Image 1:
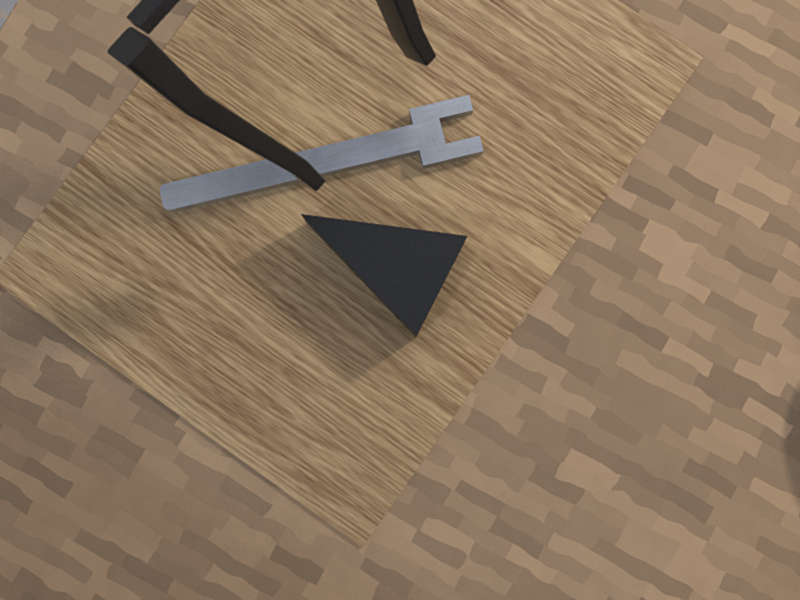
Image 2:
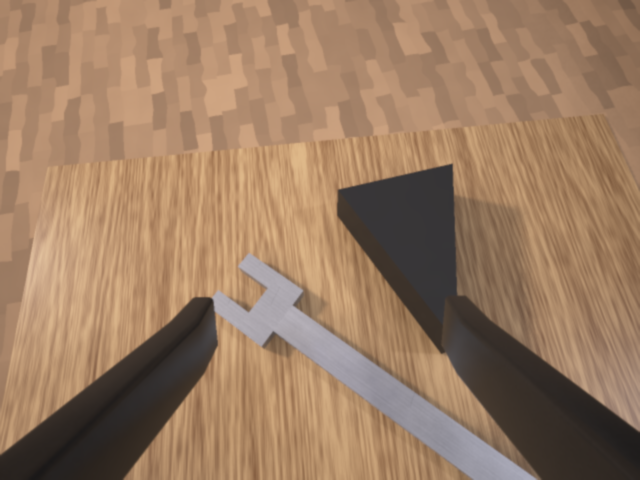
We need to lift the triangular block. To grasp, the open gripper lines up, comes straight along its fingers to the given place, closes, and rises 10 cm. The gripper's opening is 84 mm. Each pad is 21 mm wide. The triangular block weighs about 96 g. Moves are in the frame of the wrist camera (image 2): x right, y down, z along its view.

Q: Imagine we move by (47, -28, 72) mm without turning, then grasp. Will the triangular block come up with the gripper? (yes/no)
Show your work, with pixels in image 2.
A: Open fingertips: (335, 244) and (489, 242)
Their height above the table: 24 mm
Way in: clear.
The fingers overlap it by 20 mm from their tips.
Width at the pads: 46 mm
Once gripped, the pads press on it about 20° from head-on.
Weight: about 96 g
Center of mass: (409, 238)
The pads can hold that.
Answer: yes

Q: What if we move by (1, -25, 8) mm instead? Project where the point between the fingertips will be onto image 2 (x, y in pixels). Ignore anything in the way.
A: (331, 255)

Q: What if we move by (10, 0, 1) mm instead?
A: (356, 322)
